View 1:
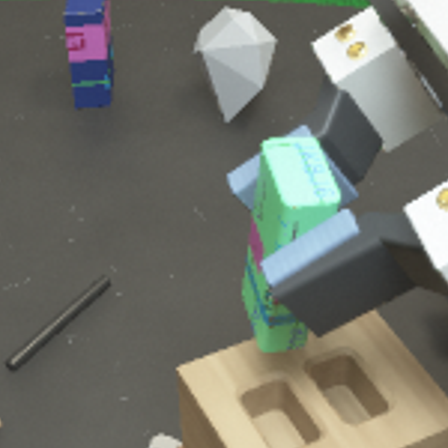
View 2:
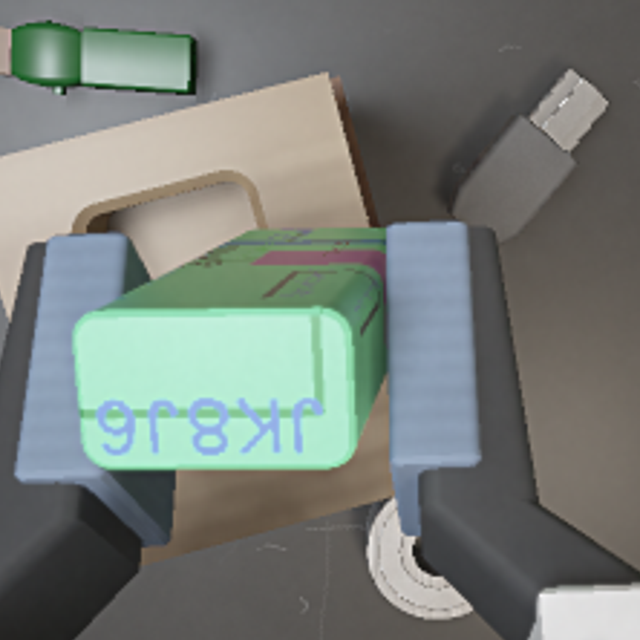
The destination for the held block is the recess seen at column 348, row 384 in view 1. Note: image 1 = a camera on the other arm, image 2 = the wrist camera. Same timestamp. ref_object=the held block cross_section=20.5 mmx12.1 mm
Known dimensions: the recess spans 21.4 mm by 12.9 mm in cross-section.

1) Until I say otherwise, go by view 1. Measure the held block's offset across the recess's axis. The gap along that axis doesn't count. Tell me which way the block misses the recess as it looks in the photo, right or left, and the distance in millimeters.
Left, 20 millimeters
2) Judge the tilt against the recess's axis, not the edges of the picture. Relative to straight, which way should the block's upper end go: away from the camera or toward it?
Its upper end should go away from the camera.
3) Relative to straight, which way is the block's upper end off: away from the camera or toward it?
Its upper end is off toward the camera.
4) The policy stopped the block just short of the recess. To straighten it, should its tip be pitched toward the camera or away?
Its tip should be pitched toward the camera.
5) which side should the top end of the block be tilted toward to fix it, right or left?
left
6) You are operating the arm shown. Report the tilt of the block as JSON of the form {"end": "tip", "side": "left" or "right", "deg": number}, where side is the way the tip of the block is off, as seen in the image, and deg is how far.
{"end": "tip", "side": "left", "deg": 5}
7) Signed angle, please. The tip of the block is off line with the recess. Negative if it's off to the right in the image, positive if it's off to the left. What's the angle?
5°
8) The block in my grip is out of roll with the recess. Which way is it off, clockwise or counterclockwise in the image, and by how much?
Clockwise, by 13°.
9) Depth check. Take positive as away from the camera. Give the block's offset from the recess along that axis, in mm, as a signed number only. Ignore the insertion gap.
+9
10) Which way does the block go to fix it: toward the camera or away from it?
Toward the camera, 9 mm.
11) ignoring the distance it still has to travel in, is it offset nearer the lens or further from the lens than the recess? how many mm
further from the lens, 9 mm
